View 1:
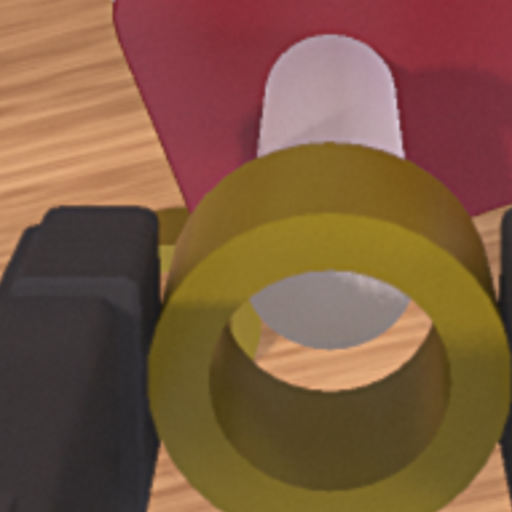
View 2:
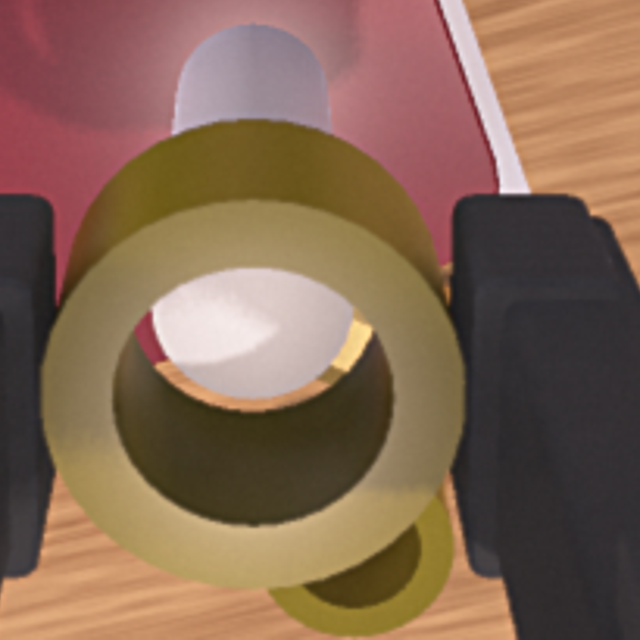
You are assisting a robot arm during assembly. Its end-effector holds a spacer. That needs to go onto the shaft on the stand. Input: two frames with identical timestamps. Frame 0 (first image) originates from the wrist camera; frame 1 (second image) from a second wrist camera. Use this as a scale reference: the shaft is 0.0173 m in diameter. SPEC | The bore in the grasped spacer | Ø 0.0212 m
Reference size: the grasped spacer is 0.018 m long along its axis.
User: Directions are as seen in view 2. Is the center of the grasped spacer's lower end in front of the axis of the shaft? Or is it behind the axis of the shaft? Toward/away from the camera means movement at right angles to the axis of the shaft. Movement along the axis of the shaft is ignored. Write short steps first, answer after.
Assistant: View 2: leading end at [253, 295], shaft at [252, 306]
View 1: leading end at [330, 292], shaft at [330, 270]
Let g be the gap along the axis, d the offset away from view 2's camera, and s the offset to the right in view 2
s ≈ 0.0 mm
In view 2 it looks -0.9 mm out along the axis: 0.43 g + 0.9 d = -0.9
In view 1 it looks 2.2 mm out along the axis: 0.41 g - 0.91 d = 2.2
Solving: g = 1.5 mm, d = -1.7 mm
Final answer: In front
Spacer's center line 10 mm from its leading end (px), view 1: [329, 340]
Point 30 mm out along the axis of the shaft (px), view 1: [330, 427]
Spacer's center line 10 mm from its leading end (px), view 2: [253, 350]
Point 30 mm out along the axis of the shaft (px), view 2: [252, 495]
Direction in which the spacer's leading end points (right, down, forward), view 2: [0.00, -0.22, 0.98]
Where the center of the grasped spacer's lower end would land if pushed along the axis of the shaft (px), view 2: [253, 288]
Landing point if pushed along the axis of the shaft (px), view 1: [330, 286]
